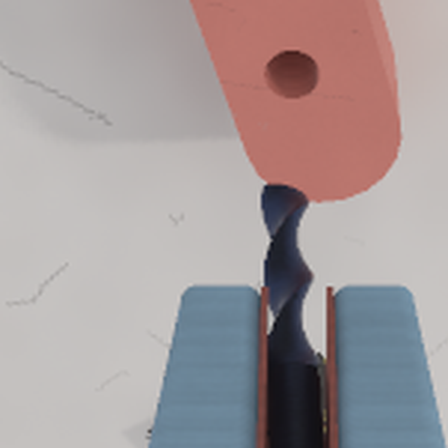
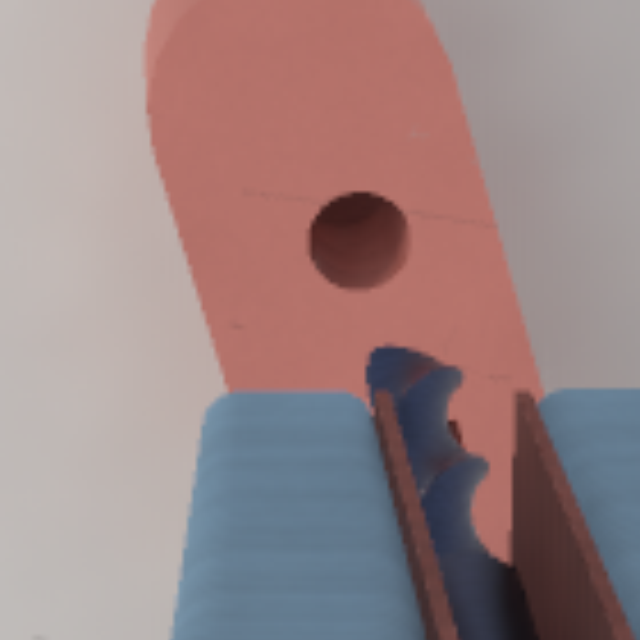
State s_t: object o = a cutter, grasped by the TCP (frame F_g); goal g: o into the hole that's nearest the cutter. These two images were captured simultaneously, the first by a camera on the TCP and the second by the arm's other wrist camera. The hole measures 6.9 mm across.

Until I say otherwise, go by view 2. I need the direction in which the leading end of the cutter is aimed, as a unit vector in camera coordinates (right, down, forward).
[0.03, -0.23, 0.97]

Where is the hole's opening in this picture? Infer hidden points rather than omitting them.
(359, 241)

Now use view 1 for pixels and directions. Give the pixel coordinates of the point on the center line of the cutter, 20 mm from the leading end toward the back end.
(290, 305)

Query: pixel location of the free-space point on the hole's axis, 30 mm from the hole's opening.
(291, 213)

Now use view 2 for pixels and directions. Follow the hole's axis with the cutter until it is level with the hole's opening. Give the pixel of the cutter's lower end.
(370, 235)

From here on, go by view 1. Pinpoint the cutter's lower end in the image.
(284, 194)

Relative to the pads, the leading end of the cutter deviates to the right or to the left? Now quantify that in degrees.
left, 2 deg

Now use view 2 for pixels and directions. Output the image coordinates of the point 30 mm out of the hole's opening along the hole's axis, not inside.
(407, 405)

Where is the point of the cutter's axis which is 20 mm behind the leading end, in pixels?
(443, 504)

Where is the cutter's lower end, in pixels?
(412, 370)

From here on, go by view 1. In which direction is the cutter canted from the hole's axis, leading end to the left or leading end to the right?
left

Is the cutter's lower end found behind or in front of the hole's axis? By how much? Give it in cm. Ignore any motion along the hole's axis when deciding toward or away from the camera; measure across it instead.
behind, 0.04 cm

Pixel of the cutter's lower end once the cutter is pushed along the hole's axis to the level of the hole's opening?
(286, 77)

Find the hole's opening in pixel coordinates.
(292, 74)

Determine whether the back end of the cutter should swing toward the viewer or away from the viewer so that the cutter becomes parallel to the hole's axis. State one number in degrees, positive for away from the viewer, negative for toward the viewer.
-1

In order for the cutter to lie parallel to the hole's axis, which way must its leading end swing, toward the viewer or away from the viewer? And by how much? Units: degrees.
away, 1 deg

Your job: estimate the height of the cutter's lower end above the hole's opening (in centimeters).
2.56 cm
